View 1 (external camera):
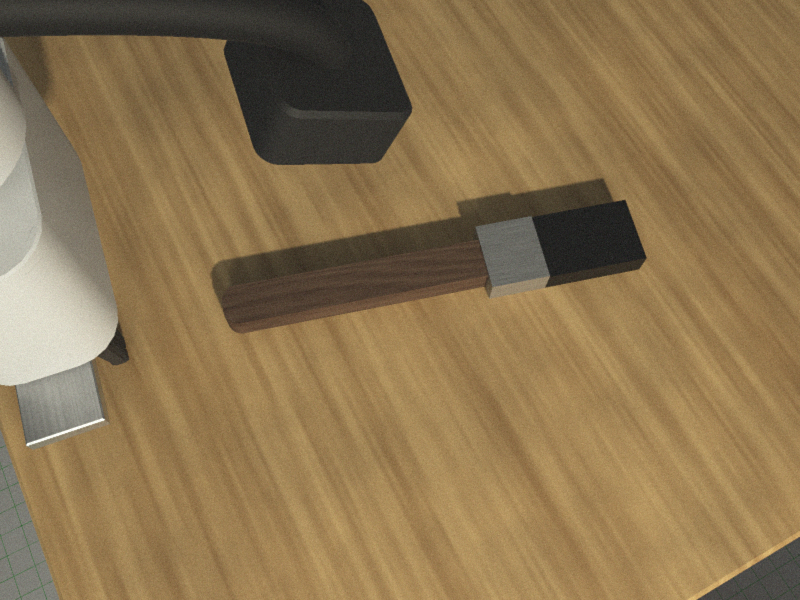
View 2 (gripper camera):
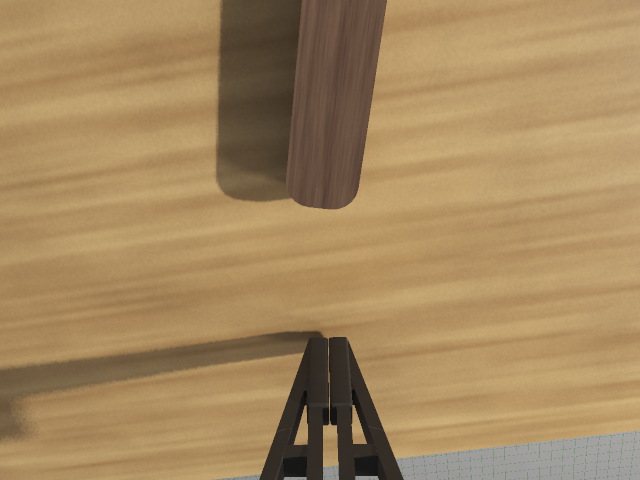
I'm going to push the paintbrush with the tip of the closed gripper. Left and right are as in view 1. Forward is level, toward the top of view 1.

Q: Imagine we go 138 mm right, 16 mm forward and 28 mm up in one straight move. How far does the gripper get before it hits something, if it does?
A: All the way
